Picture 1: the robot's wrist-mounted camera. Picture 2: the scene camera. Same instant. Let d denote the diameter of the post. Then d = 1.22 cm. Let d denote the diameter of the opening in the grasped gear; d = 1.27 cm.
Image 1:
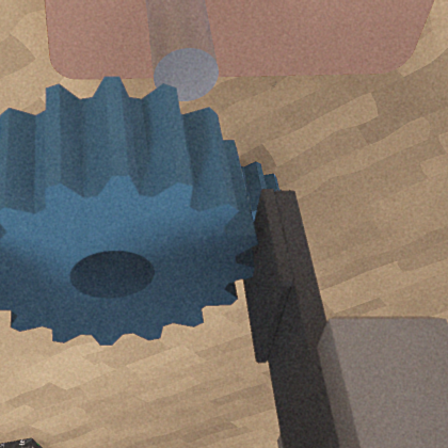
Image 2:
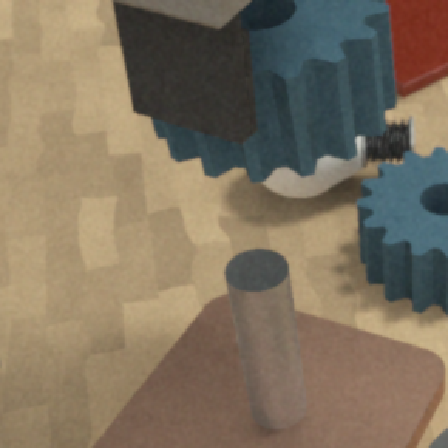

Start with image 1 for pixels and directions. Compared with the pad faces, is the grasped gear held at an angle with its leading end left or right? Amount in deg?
left, 3.2 deg
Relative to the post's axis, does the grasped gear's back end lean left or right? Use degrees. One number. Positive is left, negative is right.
-1.5
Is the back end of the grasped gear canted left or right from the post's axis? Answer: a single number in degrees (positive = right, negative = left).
1.5
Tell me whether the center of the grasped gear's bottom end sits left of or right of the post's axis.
left
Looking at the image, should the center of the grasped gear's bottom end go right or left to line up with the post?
right
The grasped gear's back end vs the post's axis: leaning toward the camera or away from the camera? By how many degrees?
away, 2.6 deg
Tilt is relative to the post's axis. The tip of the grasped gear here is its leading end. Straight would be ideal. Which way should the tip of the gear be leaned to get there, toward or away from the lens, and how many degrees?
Away from the lens, 2.6°
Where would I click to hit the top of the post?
x=185, y=75
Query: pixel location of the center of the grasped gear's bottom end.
x=105, y=181
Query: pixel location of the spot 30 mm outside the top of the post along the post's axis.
x=203, y=192
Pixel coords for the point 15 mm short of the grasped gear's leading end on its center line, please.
x=110, y=255
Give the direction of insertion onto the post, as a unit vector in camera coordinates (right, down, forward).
[-0.02, -0.79, 0.62]
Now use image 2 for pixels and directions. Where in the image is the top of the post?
x=256, y=270
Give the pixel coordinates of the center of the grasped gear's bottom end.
x=276, y=106
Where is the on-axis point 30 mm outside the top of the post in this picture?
x=235, y=136
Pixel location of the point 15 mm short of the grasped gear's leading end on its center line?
x=262, y=31
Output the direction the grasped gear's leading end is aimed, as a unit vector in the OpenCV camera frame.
[0.05, 0.66, 0.75]
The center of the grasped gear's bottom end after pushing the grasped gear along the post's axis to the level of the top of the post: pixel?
x=290, y=219
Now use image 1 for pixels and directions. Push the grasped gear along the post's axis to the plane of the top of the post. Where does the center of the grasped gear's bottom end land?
x=103, y=81
